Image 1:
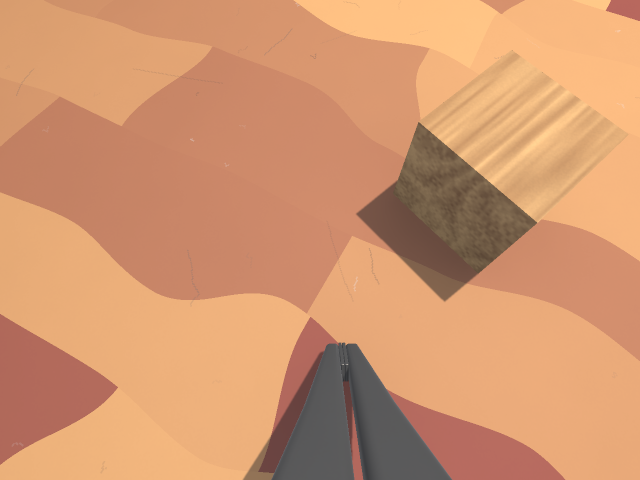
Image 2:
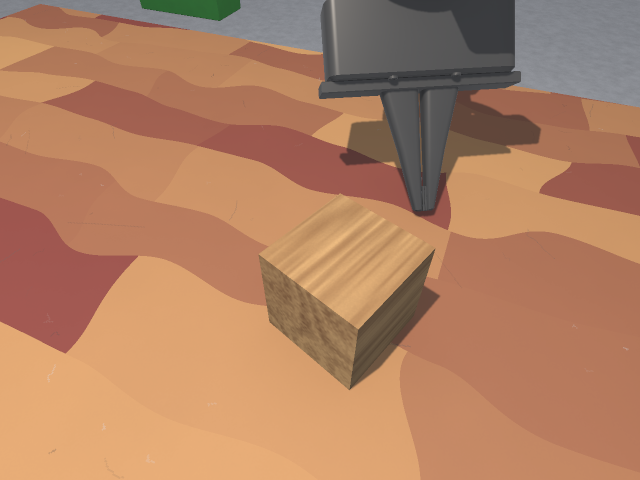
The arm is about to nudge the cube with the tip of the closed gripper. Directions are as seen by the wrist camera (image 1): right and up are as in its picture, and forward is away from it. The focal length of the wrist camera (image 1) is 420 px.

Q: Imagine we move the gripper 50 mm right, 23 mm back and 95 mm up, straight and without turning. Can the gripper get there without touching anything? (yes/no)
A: no
